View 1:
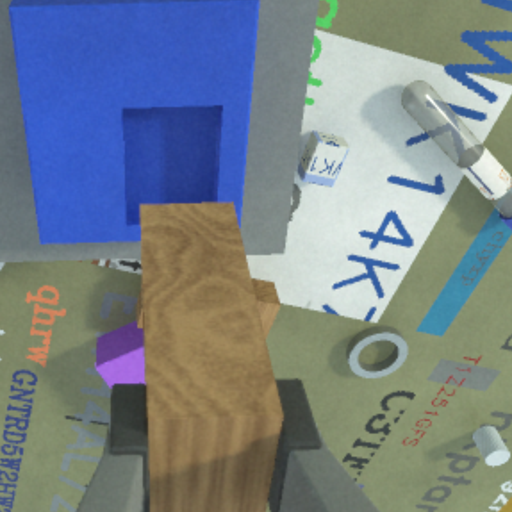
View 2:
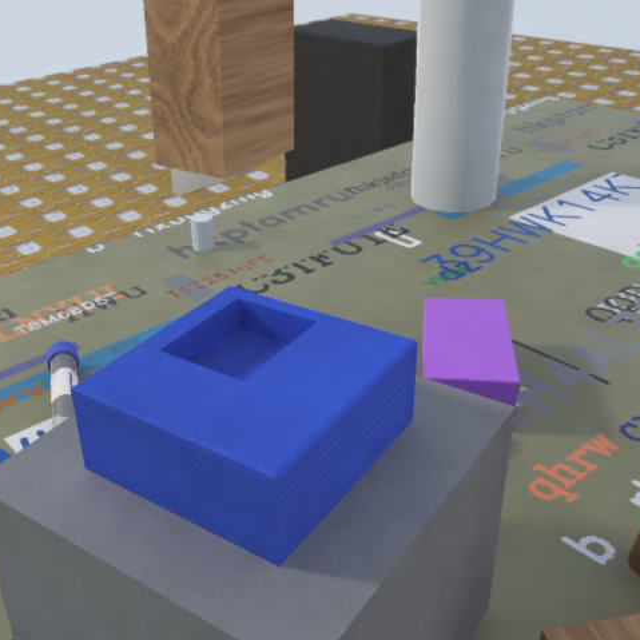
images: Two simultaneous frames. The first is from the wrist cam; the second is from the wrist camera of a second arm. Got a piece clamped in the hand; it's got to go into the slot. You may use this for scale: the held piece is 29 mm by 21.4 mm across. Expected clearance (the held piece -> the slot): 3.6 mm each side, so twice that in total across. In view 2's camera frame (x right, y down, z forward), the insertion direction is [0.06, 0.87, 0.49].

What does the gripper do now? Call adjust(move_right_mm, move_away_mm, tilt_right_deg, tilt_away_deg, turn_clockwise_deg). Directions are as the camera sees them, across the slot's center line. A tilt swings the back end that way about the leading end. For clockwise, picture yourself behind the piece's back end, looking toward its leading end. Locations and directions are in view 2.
adjust(0.5, -0.1, -1, -2, 0)
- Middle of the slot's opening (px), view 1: (171, 169)
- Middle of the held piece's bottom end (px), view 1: (185, 257)
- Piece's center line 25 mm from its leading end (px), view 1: (192, 320)
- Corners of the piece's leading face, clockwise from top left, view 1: (139, 204), (233, 201), (224, 304), (142, 306)
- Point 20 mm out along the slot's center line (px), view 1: (175, 199)
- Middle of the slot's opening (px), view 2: (239, 335)
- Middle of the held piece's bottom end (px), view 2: (226, 156)
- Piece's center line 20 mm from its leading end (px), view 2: (223, 75)
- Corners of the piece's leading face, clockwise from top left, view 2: (156, 165), (227, 137), (294, 149), (224, 179)
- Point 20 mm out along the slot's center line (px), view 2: (235, 271)
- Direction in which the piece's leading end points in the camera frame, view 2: [0.03, 0.89, 0.46]
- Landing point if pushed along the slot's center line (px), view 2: (237, 335)
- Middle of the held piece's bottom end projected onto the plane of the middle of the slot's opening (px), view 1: (173, 168)
